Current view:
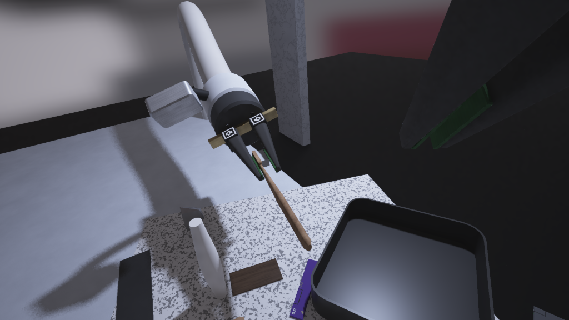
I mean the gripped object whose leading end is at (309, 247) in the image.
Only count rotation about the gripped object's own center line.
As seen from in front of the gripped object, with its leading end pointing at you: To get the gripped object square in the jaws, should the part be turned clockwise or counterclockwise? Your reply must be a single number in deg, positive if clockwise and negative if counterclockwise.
-16
